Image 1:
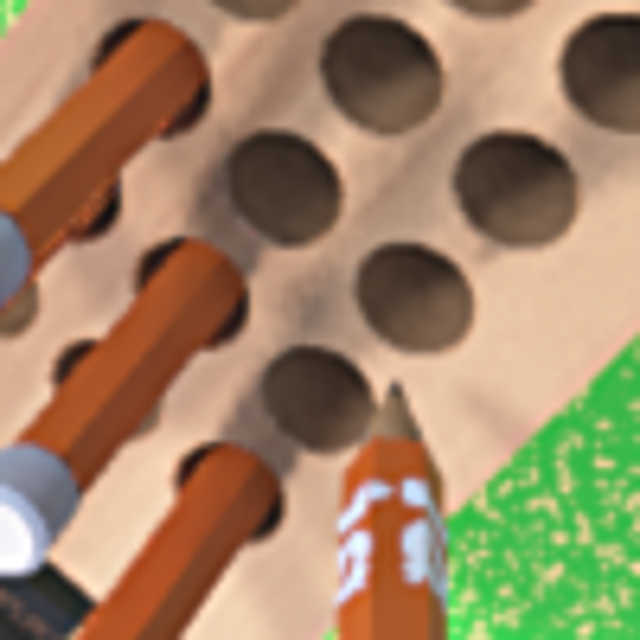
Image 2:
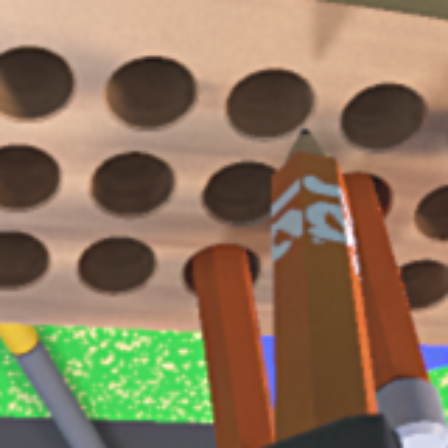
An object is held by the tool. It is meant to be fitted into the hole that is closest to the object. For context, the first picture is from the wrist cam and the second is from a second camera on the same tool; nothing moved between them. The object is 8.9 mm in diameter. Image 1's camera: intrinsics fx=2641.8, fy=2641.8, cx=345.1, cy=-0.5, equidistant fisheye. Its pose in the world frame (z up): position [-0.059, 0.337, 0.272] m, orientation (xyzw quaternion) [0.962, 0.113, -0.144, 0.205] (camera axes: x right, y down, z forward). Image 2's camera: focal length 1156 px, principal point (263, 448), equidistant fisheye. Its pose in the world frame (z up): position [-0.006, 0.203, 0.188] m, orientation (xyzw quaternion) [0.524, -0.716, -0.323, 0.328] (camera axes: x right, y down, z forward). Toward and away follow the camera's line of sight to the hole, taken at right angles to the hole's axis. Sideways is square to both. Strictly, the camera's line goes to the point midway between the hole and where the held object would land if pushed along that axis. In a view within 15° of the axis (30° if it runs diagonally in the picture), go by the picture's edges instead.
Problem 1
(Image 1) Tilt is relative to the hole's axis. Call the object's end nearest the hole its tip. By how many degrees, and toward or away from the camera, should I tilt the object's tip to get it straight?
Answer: 9 degrees, toward the camera.
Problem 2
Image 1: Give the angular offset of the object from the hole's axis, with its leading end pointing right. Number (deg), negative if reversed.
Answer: -15
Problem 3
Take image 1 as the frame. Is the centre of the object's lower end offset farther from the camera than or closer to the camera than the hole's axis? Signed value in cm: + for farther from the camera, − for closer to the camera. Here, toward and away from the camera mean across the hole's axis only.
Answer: 0.3
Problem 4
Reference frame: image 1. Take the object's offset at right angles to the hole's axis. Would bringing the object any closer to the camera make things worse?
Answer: No
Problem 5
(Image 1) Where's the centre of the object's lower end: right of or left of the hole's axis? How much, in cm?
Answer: right, 0.3 cm
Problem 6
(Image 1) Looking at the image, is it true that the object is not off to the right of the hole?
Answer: No
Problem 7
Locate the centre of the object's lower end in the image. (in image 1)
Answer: (394, 384)
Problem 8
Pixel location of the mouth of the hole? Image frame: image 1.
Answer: (413, 300)
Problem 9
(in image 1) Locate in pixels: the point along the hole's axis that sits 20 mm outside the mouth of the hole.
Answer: (344, 405)
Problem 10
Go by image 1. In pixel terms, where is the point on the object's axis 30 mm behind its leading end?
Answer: (393, 571)
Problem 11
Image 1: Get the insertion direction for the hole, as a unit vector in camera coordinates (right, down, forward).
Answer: [0.32, -0.36, 0.87]
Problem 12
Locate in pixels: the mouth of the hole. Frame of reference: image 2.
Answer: (270, 105)
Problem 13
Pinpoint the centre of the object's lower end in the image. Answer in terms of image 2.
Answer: (304, 131)
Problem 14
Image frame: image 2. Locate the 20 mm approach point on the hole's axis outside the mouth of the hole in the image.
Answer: (293, 206)
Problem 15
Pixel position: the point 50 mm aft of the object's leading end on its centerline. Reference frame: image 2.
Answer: (322, 351)
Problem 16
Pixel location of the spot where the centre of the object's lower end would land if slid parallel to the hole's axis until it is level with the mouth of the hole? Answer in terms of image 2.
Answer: (294, 89)
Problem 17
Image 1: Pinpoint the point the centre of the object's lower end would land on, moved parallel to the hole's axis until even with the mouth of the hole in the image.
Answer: (424, 337)
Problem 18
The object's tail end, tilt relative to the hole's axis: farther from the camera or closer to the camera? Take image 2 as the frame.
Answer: closer
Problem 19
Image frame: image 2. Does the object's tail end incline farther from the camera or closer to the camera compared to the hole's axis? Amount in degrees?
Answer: closer, 17°
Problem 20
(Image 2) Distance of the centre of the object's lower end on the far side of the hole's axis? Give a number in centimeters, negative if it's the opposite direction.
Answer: -0.2
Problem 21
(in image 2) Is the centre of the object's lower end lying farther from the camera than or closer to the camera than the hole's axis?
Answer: closer
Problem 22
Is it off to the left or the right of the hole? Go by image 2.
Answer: right
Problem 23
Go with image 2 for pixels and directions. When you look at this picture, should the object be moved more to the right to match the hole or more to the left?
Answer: left
